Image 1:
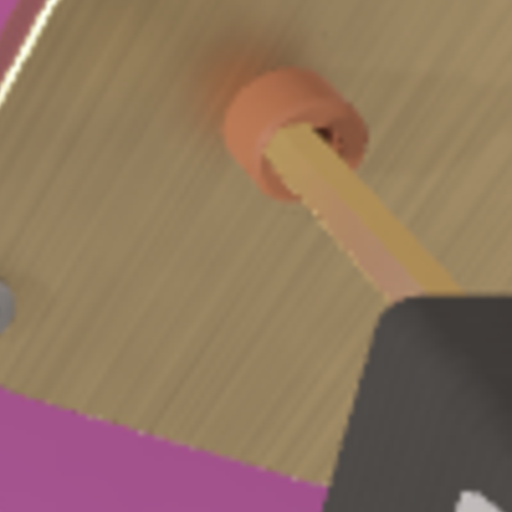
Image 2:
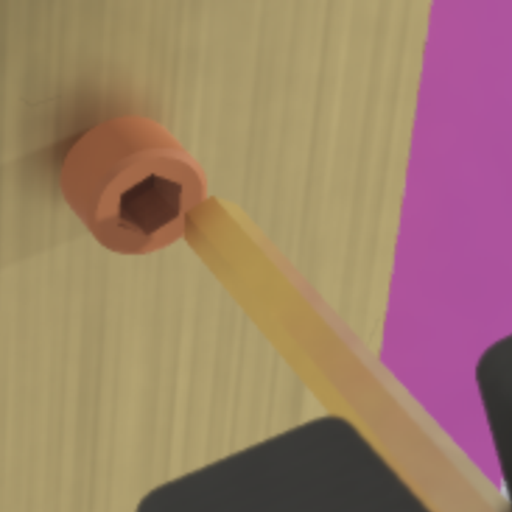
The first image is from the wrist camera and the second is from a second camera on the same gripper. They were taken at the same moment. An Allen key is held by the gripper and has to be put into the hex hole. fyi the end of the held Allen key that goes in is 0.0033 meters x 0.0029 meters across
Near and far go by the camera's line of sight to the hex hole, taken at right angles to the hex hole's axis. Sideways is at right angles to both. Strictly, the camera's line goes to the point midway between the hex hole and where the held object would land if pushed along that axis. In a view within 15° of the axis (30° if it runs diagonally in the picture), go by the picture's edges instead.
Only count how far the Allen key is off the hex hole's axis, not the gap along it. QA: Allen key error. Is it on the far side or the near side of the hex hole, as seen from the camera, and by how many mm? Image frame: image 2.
Far side, 2.1 mm
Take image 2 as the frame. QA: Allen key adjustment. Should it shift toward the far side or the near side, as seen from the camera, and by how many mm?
Near side, 2.1 mm
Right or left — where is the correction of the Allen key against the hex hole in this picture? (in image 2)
Left
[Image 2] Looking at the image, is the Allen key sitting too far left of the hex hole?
No
